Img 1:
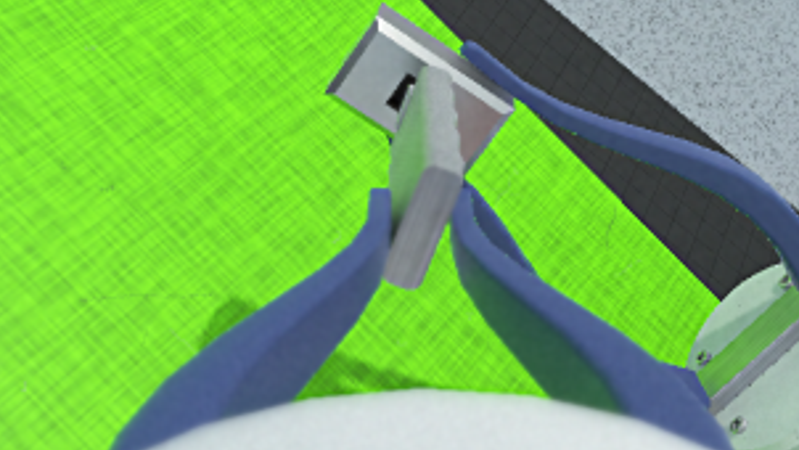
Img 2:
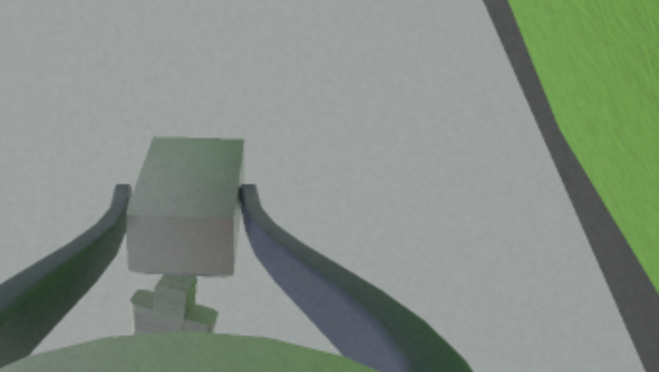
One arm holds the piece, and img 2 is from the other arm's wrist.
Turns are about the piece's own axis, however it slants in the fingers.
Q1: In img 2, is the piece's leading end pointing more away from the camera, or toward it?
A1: toward

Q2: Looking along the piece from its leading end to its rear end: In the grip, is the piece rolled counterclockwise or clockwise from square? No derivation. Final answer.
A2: counterclockwise

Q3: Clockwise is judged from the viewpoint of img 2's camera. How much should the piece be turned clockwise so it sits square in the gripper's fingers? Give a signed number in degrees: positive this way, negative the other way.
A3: +22

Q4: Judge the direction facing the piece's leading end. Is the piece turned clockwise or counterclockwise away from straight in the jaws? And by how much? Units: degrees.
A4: counterclockwise, 22°

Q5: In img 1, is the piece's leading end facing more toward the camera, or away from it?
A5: away

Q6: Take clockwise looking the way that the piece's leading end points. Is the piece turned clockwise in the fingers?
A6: yes
